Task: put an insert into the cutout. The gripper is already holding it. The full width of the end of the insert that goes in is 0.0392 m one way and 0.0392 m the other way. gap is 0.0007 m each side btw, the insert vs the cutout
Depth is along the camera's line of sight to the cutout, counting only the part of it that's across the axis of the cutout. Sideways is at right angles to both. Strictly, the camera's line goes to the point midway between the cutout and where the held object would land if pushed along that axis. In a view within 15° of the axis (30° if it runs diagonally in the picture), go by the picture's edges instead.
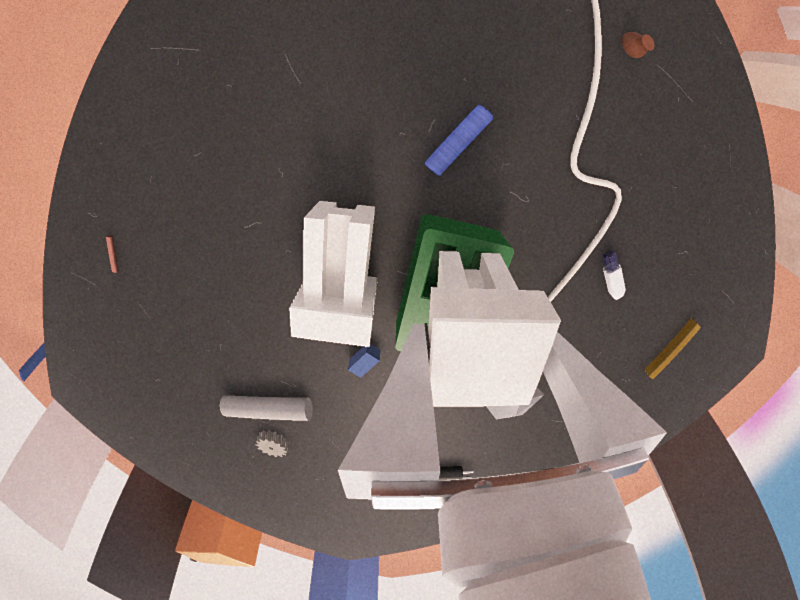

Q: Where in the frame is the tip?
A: [467, 279]
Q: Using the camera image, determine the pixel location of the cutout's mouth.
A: [457, 277]
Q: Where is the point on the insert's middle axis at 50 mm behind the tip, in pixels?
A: [478, 324]
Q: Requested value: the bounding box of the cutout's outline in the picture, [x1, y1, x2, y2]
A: [422, 245, 494, 305]
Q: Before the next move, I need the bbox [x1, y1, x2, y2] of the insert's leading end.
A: [436, 251, 499, 304]
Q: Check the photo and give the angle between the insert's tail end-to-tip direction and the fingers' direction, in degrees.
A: 3°
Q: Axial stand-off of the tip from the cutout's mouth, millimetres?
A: 4.5 mm
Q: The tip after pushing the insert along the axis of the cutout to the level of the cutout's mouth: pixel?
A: [466, 276]
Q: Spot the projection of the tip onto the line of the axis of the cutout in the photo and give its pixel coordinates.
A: [459, 280]
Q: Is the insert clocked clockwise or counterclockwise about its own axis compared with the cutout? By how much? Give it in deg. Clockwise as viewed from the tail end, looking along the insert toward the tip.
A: counterclockwise, 11°
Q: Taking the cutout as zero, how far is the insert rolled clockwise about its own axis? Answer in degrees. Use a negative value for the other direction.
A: -11
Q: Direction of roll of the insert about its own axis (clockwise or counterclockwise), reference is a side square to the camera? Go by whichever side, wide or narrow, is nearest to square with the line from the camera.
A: clockwise
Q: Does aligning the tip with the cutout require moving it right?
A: no
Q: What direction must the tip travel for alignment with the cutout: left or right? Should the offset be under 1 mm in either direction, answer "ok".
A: left
